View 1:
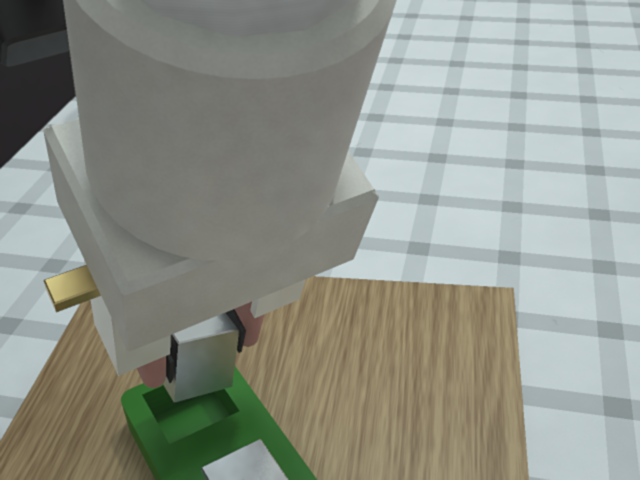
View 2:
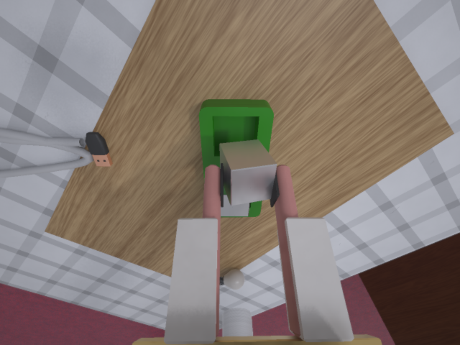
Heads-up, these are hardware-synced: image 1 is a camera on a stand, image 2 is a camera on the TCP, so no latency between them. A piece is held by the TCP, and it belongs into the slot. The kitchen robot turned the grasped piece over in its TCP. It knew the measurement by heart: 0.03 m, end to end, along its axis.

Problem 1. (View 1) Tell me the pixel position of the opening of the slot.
[190, 402]

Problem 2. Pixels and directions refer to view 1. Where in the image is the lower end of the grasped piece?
[191, 376]

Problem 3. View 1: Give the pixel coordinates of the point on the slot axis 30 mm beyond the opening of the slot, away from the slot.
[179, 353]

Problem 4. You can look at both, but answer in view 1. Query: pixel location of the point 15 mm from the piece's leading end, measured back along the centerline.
[193, 347]

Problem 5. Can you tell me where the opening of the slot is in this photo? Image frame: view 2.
[235, 137]

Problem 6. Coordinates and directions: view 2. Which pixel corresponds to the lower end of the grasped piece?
[238, 158]

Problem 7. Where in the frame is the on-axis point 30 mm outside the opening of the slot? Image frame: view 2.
[237, 159]

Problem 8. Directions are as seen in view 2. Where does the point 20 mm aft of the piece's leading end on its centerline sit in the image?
[247, 175]

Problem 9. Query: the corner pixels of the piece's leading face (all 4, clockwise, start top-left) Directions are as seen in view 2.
[220, 143], [257, 139], [254, 170], [220, 175]

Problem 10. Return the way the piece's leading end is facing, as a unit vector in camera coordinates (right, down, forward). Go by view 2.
[-0.24, -0.57, 0.79]

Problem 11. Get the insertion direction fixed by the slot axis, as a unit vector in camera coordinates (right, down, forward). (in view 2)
[-0.02, -0.59, 0.81]

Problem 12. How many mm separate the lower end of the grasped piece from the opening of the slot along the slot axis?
20.2 mm

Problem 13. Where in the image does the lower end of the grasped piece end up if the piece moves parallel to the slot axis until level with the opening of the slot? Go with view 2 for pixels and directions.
[237, 143]

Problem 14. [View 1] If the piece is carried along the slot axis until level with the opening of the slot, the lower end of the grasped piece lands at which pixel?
[197, 408]

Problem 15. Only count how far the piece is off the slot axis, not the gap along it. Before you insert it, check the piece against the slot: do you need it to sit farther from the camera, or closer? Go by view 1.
Farther

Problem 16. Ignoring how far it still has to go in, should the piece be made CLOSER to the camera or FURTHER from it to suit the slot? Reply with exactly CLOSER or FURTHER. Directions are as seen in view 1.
FURTHER

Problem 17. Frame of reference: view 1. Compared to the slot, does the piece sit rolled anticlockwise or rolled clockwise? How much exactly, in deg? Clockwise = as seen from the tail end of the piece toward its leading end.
0.0 degrees

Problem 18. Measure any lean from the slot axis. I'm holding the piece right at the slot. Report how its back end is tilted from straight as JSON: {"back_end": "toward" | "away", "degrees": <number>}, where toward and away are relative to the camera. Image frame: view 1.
{"back_end": "away", "degrees": 3.5}

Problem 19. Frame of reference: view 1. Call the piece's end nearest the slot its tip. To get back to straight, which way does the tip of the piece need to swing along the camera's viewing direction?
Away from the camera

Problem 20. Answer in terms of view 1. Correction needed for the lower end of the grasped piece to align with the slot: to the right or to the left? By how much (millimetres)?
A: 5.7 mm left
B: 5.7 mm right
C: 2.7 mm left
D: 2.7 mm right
C

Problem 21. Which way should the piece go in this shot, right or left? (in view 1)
It should go left.

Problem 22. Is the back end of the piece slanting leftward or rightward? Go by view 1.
It slants rightward.

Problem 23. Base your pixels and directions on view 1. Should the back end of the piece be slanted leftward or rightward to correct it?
It should be slanted leftward.

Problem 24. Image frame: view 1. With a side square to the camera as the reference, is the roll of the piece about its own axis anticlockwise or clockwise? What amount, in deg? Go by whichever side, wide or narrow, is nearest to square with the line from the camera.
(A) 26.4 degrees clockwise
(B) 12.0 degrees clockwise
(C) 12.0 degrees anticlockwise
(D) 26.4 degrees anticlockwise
D

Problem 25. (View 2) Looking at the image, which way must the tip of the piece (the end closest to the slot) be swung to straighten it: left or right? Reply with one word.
right

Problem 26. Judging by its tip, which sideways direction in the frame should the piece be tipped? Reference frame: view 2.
Right
